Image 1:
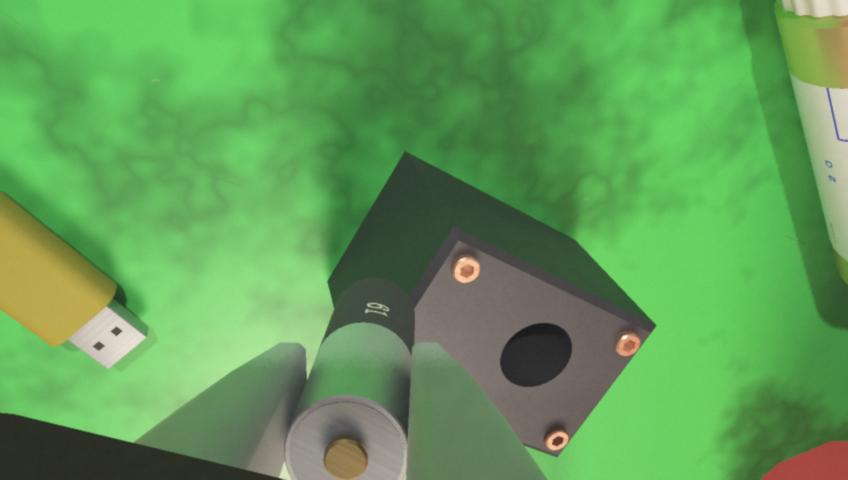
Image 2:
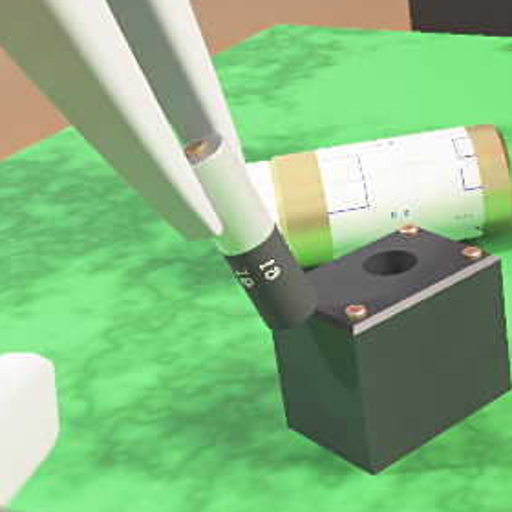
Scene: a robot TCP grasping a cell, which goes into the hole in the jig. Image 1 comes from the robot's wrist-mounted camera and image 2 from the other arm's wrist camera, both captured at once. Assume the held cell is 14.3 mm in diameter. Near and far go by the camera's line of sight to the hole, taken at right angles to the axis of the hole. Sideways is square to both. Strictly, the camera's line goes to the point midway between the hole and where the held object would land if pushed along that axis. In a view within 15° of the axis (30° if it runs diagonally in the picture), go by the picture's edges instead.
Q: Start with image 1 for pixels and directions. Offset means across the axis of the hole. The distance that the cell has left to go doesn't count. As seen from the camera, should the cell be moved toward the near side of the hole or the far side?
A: far
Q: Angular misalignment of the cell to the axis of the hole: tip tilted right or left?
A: right
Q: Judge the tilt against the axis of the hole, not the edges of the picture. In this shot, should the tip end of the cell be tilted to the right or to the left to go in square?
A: It should be tilted to the left.
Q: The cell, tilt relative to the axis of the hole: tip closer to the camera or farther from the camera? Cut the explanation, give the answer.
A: farther
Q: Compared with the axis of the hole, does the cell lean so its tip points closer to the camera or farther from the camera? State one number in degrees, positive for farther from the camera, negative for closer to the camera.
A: 17.8
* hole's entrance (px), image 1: (536, 355)
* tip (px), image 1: (374, 315)
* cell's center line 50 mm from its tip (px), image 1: (346, 455)
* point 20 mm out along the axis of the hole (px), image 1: (578, 420)
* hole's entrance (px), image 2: (390, 262)
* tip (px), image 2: (292, 311)
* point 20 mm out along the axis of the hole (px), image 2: (381, 194)
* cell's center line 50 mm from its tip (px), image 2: (196, 150)
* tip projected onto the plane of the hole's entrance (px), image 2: (293, 319)
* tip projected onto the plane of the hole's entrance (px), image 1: (372, 309)
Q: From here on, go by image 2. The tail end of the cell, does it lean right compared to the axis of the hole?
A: no
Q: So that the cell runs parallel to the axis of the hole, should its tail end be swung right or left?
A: right
